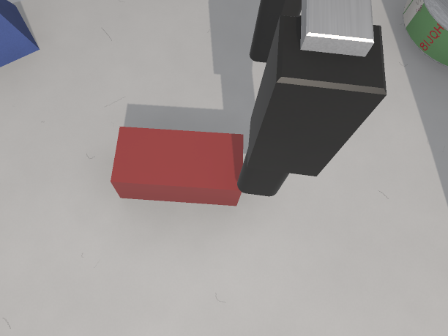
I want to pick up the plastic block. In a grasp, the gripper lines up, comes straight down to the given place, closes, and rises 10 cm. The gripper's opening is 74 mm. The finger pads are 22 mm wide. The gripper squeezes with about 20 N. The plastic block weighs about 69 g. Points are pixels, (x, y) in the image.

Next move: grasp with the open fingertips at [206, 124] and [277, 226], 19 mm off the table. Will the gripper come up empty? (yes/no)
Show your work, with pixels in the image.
Way in: clear.
The fingers overlap it by 12 mm from their tips.
They meet a corner or a slope.
That's too steep for friction to hold.
Answer: yes
